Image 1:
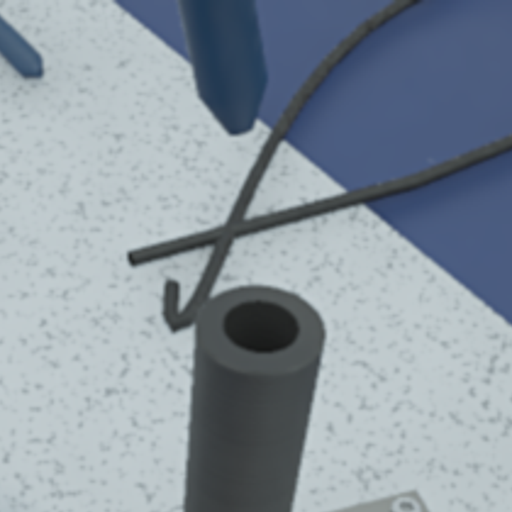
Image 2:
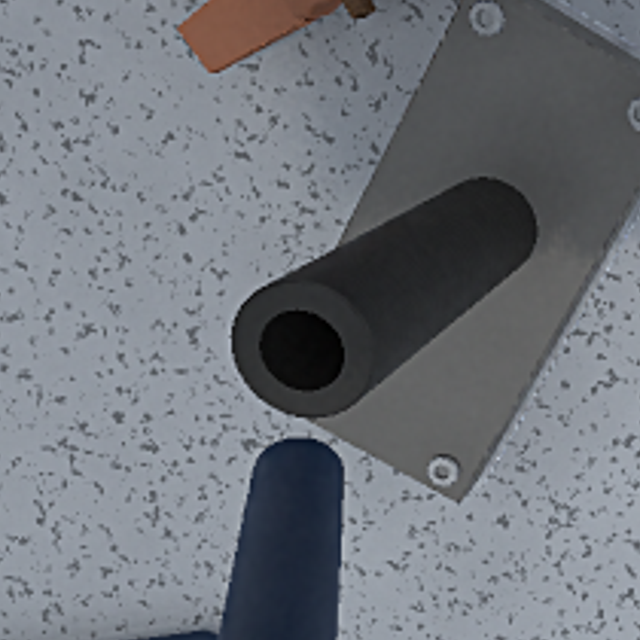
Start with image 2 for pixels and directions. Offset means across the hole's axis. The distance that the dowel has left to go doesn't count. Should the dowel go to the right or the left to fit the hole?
It should go to the left.
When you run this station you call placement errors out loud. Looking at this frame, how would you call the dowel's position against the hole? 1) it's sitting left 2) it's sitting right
2
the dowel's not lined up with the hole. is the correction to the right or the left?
to the left
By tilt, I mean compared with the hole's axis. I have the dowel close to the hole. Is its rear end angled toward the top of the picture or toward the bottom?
Bottom
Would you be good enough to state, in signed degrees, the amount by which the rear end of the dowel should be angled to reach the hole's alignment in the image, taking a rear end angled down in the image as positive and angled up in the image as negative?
-2°
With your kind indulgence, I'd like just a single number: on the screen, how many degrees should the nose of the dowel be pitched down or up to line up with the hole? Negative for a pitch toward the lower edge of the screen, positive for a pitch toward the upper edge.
-2°
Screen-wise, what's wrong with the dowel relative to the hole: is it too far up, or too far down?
It's too far down on the screen.
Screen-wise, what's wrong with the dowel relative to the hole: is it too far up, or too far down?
It's too far down on the screen.
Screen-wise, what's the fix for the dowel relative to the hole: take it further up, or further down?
Take it further up on the screen.
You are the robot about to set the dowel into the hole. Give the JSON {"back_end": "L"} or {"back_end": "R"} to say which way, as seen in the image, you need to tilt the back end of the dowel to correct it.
{"back_end": "L"}
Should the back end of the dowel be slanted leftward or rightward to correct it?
It should be slanted leftward.
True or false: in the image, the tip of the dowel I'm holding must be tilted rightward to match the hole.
True
